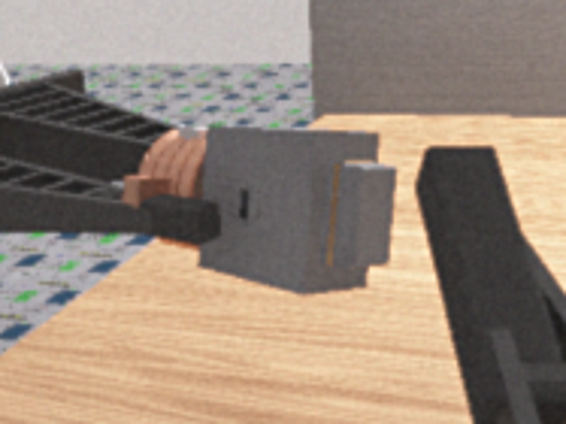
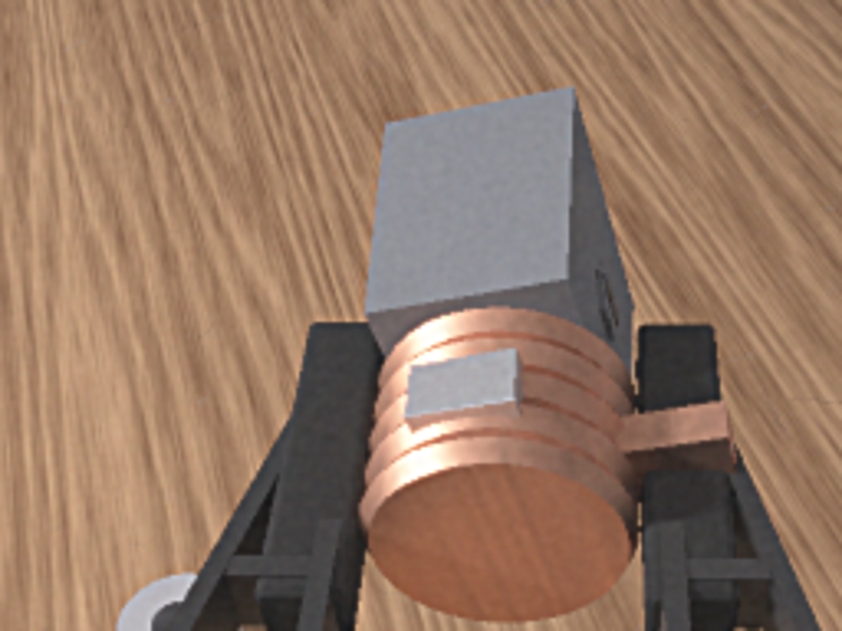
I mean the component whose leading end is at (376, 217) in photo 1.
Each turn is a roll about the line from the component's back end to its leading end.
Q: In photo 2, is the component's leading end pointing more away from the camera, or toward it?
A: Away
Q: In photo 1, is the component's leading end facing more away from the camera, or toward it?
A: Toward
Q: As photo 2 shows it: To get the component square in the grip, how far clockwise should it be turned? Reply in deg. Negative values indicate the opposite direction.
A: 13
